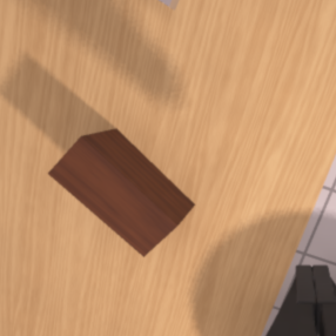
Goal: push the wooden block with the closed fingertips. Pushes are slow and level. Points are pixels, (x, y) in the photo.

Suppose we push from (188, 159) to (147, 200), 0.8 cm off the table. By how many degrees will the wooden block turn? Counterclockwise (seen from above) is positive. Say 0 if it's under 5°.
-42
